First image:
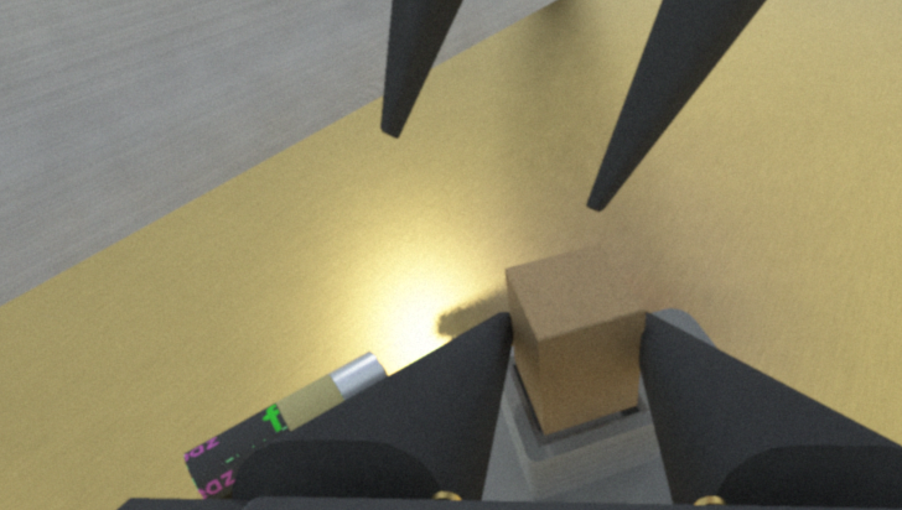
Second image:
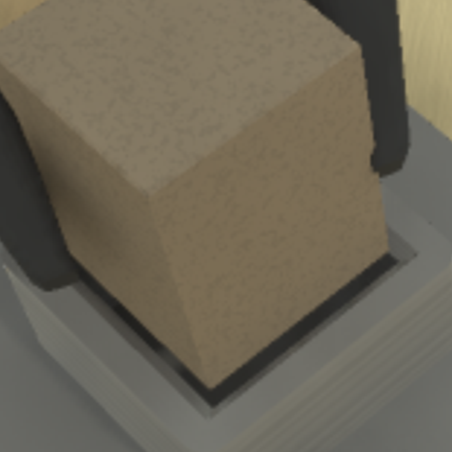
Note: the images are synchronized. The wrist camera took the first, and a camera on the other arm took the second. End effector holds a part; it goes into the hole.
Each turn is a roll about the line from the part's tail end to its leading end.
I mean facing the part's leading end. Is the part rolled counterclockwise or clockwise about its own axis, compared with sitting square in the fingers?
Clockwise

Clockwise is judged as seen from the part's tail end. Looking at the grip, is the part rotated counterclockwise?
Yes

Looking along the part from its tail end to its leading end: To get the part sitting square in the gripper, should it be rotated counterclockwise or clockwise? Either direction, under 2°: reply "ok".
Clockwise

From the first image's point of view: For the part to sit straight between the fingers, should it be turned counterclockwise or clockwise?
Clockwise
